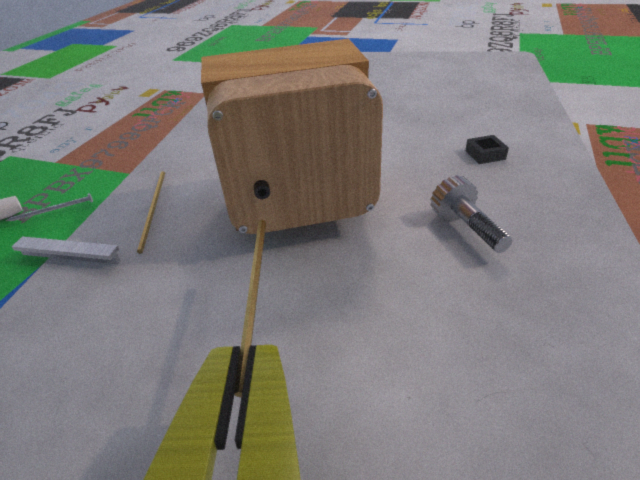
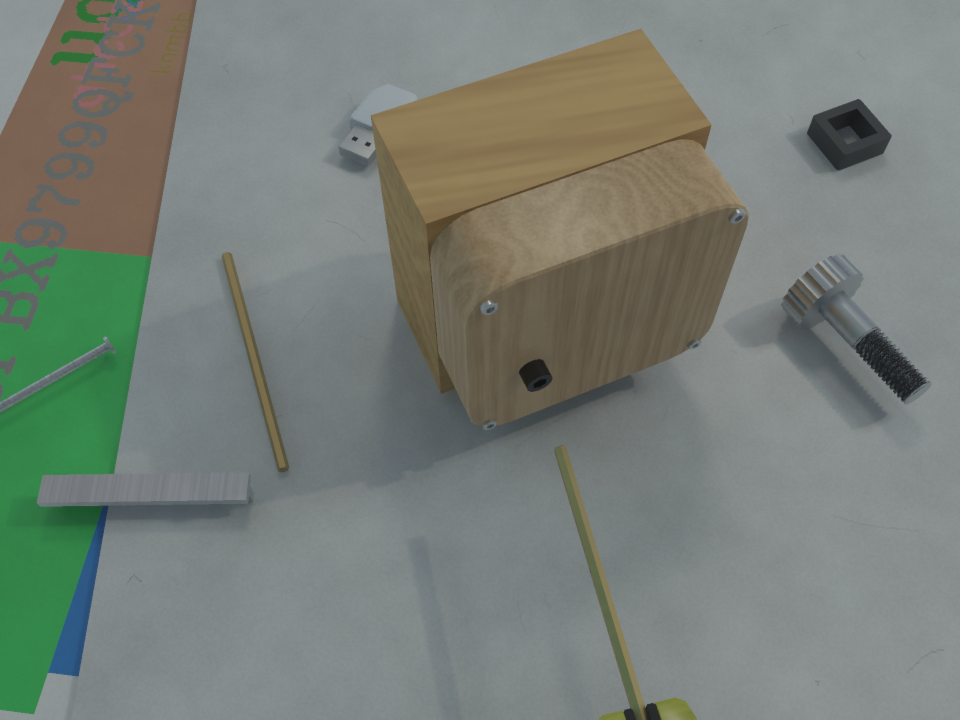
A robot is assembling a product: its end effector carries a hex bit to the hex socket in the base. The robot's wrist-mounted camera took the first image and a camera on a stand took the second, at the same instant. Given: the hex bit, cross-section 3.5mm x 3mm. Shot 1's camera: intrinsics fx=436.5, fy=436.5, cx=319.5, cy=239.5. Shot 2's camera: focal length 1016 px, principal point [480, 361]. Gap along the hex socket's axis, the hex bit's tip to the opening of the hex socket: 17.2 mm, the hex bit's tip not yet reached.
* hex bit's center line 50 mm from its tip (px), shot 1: [250, 311]
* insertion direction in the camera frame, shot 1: [-0.20, -0.62, 0.76]
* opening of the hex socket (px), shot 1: [262, 192]
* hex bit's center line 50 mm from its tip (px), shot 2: [617, 640]
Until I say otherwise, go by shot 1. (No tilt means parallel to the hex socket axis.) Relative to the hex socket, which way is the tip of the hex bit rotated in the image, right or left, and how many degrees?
Right, 10 degrees
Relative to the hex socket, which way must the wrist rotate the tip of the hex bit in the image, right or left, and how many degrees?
Left, 10 degrees
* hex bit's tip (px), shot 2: [559, 448]
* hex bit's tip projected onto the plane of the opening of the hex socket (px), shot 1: [258, 200]
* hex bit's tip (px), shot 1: [262, 222]
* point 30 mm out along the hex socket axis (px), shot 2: [591, 481]
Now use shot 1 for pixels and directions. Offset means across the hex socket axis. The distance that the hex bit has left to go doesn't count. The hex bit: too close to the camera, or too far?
Too far
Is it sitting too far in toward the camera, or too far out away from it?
Too far out away from it
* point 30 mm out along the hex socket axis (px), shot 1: [269, 232]
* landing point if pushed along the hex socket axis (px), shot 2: [531, 393]
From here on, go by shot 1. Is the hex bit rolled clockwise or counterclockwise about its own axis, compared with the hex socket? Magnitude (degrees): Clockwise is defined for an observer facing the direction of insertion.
Can't tell exactly from this view: somewhere between 21° clockwise and 15° counterclockwise. A closer look or another angle would help.
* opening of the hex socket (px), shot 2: [539, 383]
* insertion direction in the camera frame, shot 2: [-0.40, -0.79, 0.46]
